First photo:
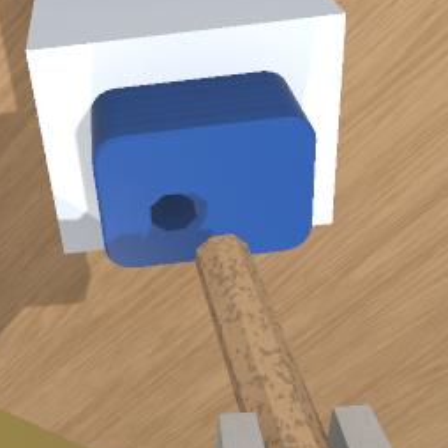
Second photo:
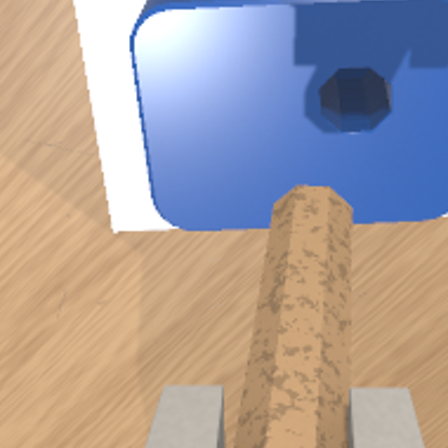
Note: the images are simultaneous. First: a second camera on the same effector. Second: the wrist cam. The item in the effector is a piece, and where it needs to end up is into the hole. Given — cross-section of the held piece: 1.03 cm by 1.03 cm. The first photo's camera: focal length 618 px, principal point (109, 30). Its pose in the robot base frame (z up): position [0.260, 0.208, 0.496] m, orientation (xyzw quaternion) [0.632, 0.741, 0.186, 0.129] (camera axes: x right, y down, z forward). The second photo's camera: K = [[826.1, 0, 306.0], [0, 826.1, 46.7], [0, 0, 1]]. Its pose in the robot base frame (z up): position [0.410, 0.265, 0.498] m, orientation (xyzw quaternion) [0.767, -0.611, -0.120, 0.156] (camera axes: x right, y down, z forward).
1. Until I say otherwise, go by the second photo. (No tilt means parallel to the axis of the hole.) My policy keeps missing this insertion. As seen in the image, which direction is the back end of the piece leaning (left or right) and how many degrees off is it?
Left, 4 degrees
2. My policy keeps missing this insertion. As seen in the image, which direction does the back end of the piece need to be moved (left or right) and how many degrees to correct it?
Right, 4 degrees
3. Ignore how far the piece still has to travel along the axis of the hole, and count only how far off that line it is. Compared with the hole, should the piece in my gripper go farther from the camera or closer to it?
It should go closer to the camera.
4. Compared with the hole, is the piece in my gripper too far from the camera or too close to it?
It's too far from the camera.
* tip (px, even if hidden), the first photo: (220, 252)
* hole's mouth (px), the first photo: (173, 212)
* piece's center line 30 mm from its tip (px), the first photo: (271, 395)
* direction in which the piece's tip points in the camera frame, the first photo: [-0.11, -0.43, 0.90]
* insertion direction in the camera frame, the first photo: [-0.04, -0.44, 0.90]
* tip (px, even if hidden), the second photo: (312, 215)
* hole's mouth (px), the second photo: (355, 101)
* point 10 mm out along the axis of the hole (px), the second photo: (360, 132)
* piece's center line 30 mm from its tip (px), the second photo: (297, 390)
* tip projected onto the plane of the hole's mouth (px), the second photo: (311, 142)
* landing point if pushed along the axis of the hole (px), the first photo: (202, 186)
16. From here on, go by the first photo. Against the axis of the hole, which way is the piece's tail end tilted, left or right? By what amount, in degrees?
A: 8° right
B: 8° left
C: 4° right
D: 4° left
C
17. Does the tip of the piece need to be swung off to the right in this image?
Yes.
